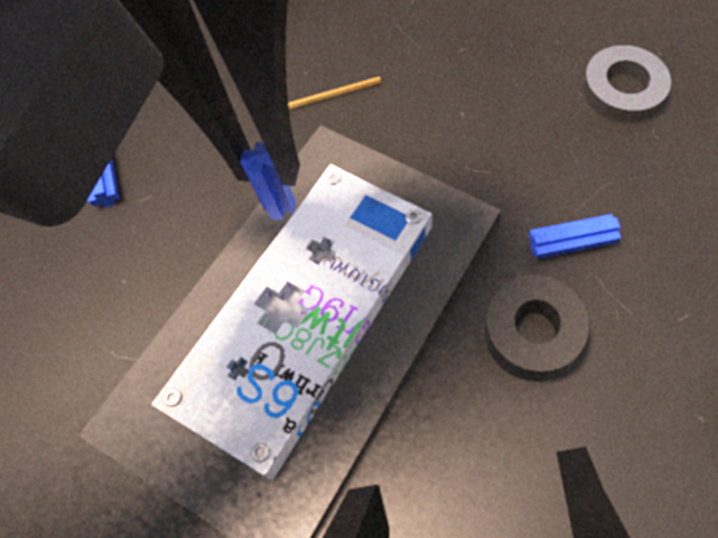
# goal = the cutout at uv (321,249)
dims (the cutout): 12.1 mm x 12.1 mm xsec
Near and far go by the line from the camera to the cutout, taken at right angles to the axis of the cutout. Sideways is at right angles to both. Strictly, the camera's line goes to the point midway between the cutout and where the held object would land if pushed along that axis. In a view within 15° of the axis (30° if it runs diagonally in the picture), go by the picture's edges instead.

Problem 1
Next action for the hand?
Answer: Tilt the held peg's tail end 2° further from the camera, pivoting on its leading end. Turn it 22° clockwise, as seen from its tail end. Shift the held peg 9.1 mm to the right and 14.9 mm nearer to the camera. Then guide it straight in.

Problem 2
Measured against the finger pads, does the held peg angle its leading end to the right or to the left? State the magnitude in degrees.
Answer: Left, 1°

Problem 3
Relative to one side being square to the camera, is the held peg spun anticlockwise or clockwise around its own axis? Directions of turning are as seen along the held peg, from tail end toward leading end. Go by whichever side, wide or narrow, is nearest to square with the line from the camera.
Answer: Clockwise
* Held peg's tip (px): [280, 206]
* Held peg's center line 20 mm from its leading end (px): [269, 181]
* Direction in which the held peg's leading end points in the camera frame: [0.00, 0.44, 0.90]
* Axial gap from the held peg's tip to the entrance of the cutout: 18.0 mm
